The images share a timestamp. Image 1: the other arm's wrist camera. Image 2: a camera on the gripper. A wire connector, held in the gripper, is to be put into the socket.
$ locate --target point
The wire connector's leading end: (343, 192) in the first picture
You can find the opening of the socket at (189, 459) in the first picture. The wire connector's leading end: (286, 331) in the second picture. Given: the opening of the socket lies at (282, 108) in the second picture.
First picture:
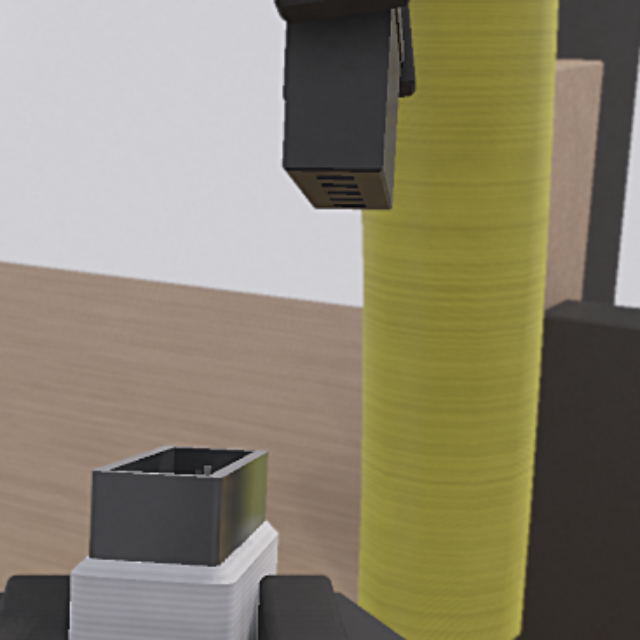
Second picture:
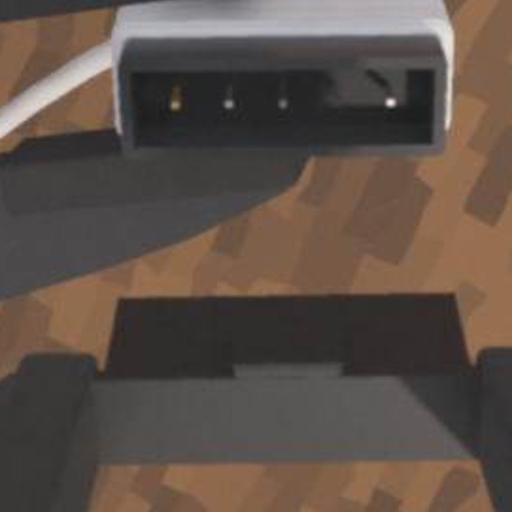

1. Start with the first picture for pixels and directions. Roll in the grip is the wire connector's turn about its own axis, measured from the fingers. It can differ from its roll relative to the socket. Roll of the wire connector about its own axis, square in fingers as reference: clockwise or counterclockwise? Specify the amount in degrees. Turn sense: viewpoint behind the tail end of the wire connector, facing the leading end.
0°
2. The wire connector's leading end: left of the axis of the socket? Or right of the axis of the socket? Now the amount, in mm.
right, 14 mm
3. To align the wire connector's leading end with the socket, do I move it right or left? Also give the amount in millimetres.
left, 14 mm
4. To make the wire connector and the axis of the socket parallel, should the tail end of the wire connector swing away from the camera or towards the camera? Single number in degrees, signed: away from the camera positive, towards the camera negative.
0
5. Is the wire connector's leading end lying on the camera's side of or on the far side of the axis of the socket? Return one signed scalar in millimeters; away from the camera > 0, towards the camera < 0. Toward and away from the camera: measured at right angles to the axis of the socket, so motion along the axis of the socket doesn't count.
-1
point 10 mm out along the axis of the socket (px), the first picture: (193, 358)
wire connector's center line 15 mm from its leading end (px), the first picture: (351, 30)
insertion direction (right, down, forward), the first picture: [-0.04, 0.99, 0.11]
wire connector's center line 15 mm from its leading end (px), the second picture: (287, 410)
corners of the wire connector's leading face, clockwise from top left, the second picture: (118, 295), (454, 290), (451, 365), (123, 370)
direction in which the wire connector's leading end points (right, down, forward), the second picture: [0.00, -0.44, 0.90]
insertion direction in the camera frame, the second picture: [0.00, -0.44, 0.90]
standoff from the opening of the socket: 26 mm
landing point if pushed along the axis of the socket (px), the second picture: (284, 221)
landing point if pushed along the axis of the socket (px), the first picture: (329, 466)
